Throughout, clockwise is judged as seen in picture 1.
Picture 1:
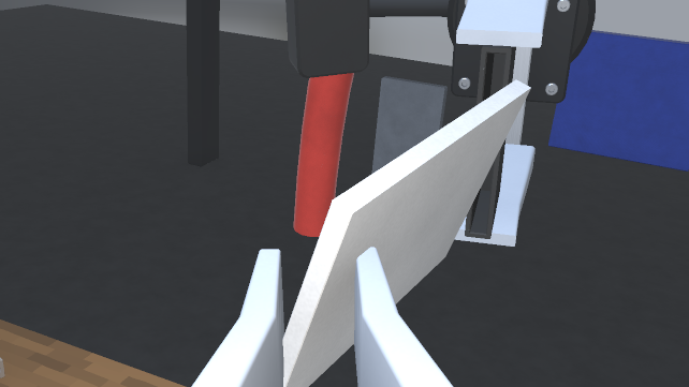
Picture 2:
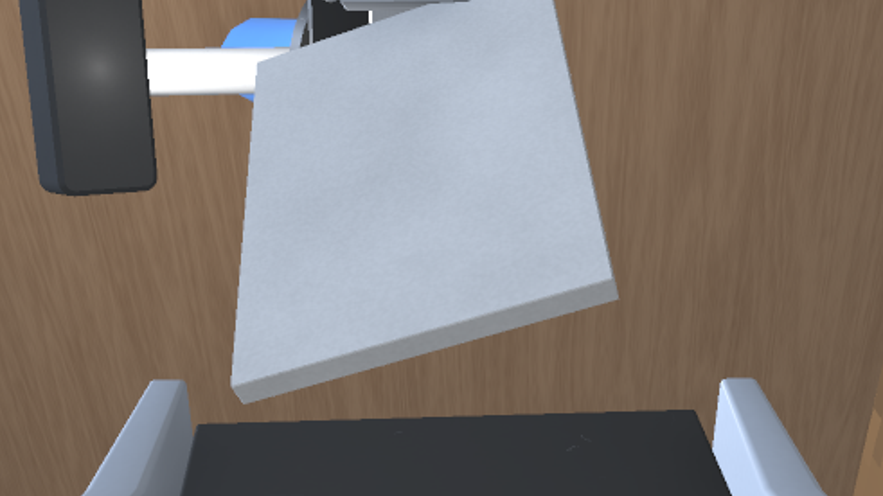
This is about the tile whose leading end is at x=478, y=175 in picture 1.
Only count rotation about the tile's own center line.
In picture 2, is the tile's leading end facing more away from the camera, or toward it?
toward

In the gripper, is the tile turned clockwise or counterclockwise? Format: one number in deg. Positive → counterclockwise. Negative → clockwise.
-20
